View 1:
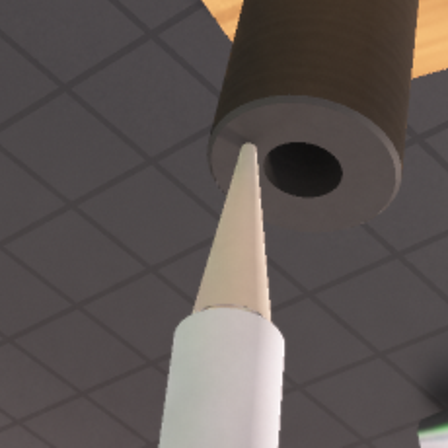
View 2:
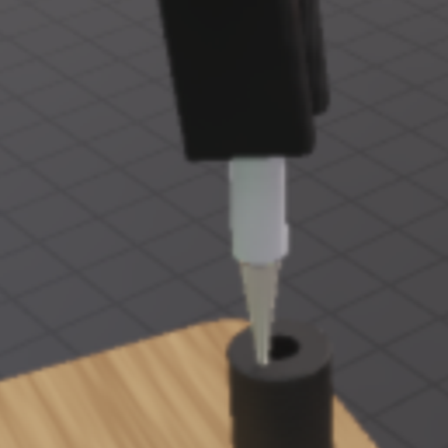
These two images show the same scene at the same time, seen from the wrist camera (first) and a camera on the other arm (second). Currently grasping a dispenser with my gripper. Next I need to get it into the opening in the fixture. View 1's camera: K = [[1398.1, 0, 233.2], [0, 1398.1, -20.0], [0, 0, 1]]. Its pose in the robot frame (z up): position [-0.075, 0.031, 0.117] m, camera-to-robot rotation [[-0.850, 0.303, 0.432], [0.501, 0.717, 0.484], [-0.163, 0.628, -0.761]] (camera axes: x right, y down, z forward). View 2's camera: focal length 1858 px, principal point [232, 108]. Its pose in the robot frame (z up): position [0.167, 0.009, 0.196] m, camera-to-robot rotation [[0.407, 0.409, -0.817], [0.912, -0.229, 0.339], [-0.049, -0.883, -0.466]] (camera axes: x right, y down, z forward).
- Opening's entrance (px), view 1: [302, 170]
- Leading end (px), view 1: [248, 148]
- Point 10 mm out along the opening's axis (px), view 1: [284, 275]
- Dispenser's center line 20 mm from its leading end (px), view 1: [225, 378]
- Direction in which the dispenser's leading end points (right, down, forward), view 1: [0.08, -0.64, 0.76]
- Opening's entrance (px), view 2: [278, 347]
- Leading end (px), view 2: [262, 363]
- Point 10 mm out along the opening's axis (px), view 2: [276, 287]
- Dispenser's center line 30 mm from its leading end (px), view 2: [256, 164]
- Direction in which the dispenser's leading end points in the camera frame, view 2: [0.03, 0.92, 0.39]
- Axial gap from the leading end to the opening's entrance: 0.000 m
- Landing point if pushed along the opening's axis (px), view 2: [262, 364]
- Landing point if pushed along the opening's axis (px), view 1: [249, 146]
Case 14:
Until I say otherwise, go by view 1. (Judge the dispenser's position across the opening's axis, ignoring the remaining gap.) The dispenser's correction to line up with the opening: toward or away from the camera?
Away
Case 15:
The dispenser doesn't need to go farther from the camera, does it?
Yes, it does.
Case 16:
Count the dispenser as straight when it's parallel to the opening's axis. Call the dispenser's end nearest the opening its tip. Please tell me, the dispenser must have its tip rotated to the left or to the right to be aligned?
To the right.
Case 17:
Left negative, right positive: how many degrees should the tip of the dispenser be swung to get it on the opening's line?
5°
